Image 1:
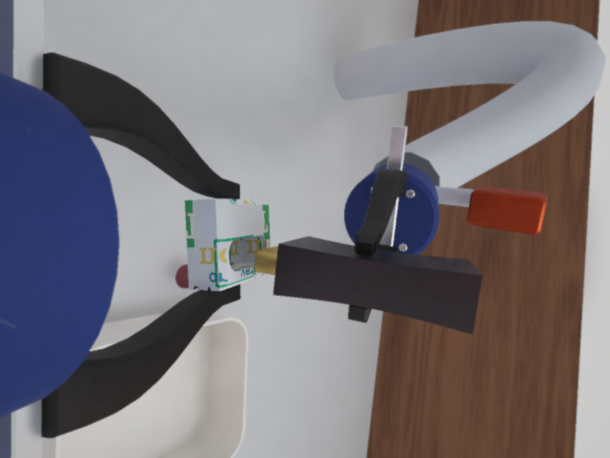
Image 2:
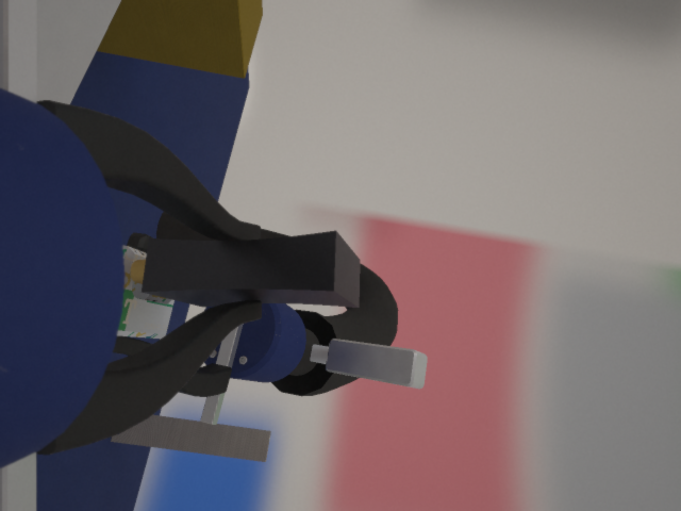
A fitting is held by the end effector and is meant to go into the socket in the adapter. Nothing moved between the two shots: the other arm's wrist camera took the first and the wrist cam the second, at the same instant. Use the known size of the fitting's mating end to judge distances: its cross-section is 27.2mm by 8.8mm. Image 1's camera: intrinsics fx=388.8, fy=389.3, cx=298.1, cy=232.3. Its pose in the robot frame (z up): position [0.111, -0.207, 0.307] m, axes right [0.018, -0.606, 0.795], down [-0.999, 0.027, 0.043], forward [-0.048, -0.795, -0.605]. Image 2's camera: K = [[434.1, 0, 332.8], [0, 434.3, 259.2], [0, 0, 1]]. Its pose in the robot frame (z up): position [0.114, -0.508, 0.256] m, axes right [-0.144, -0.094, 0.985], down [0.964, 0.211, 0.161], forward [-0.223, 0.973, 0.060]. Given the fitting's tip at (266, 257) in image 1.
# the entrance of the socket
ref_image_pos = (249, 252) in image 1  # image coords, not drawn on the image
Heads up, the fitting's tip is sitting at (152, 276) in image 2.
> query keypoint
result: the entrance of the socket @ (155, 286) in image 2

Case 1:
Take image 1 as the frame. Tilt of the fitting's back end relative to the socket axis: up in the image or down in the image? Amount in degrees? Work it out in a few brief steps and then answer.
Tip at (266, 257)
50 mm back along its center line: (385, 277)
If it were straight, that would be at (385, 260)
The difference has a component of 17.9 px down in the image
At about 2.62 px/mm, that's 17.9 / 2.62 = 6.8 mm
Its back end leans asin(6.8 / 50) = 8° that way, so its tip points up in the image
=> 8 deg down
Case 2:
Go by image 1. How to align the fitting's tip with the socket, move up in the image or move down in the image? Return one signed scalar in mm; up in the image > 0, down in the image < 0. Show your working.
Tip at (266, 257), socket at (249, 252)
Gap along the axis ≈ 3.2 mm
Pushed straight in, it lands at (260, 257)
Its miss has a component of 5.3 px down in the image
Scale that way ≈ 2.39 px/mm
Offset = 5.3 / 2.39 = 2.2 mm
=> +2.2
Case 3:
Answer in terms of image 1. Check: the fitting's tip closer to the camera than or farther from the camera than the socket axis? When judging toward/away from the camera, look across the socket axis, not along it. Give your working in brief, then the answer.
Image 1: tip at (266, 257), socket at (249, 252)
Image 2: tip at (152, 276), socket at (155, 286)
Let g be the gap along the axis, d the offset away from image 1's camera, and s the offset downward in image 1
s ≈ 2.2 mm
In image 1 it looks 7.3 mm out along the axis: 0.87 g + 0.5 d = 7.3
In image 2 it looks -2.0 mm out along the axis: 0.84 g - 0.53 d + 0.1 s = -2.0
Solving: g = 3.1 mm, d = 9.2 mm
=> farther
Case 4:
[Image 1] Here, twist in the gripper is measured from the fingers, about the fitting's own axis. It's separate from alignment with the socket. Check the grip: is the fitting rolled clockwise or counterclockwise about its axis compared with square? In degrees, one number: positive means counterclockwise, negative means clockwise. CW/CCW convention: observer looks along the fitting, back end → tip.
-12
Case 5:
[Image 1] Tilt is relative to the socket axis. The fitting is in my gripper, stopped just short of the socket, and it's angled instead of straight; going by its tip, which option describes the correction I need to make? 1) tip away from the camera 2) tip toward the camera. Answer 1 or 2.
1
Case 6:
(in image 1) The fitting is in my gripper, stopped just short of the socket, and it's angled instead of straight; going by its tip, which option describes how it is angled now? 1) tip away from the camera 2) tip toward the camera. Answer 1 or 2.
2
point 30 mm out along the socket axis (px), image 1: (319, 253)
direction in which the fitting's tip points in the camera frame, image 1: [-0.95, -0.14, 0.29]
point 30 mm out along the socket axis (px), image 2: (221, 298)
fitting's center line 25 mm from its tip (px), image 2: (208, 275)
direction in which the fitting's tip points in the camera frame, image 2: [-0.97, 0.02, 0.25]
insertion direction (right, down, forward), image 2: [-0.97, -0.14, 0.20]
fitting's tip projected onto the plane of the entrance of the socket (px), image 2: (145, 275)
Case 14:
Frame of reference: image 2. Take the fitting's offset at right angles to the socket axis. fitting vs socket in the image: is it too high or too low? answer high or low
high
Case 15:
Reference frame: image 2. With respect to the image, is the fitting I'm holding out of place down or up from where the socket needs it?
up
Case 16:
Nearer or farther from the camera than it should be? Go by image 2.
nearer
